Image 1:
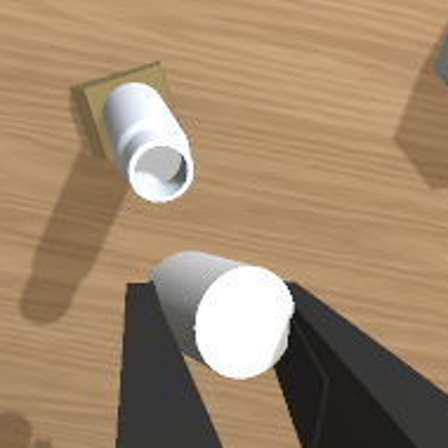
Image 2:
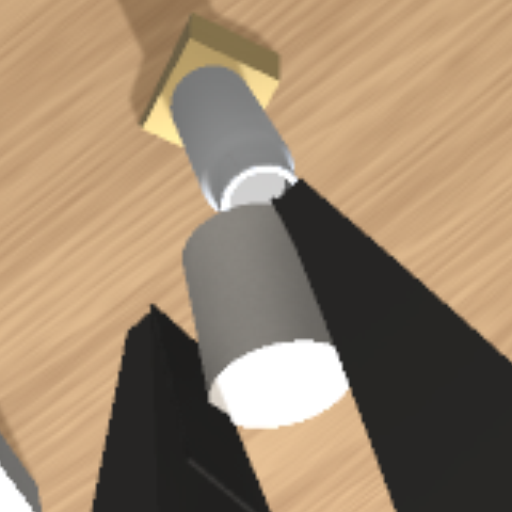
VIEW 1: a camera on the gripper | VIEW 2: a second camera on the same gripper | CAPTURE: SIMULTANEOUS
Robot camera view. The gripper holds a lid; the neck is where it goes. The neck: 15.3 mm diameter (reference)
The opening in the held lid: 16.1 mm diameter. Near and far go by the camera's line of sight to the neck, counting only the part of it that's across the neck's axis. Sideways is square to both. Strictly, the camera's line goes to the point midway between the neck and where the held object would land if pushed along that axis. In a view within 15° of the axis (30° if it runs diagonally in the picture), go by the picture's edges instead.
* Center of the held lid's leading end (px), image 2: (247, 248)
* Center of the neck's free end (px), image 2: (262, 204)

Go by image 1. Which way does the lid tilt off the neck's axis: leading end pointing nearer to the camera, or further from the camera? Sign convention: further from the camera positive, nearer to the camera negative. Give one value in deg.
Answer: 10

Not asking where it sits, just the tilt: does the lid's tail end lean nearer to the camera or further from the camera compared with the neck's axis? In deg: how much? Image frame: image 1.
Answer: Nearer, 10 deg

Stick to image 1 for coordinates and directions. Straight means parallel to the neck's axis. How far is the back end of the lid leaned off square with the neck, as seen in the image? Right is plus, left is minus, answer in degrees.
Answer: 19°

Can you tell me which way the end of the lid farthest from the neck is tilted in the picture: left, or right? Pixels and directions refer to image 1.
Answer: Right
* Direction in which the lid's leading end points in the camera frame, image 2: [-0.04, -0.70, 0.71]
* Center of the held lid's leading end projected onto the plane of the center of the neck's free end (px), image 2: (206, 155)

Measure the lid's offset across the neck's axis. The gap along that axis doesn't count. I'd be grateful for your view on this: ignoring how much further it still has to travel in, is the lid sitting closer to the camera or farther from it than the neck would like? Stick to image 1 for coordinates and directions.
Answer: farther

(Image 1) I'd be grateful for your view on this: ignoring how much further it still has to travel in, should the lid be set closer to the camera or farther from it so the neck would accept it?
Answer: closer
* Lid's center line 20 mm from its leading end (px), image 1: (234, 318)
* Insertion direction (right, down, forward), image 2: [0.00, -0.39, 0.92]
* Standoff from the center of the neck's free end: 36.3 mm
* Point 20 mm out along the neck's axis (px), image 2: (288, 254)
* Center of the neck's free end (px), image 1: (161, 172)
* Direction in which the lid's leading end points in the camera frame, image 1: [-0.24, -0.09, 0.97]
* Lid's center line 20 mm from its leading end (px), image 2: (275, 360)
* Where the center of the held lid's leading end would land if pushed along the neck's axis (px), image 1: (161, 229)
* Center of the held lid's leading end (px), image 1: (188, 299)
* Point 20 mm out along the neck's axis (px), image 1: (175, 202)
